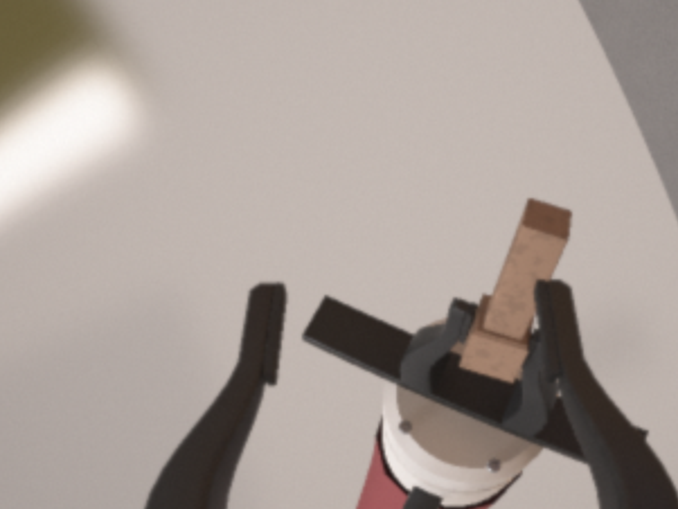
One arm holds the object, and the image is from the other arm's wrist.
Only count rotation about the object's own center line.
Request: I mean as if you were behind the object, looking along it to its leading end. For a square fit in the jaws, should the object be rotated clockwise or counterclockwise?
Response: counterclockwise
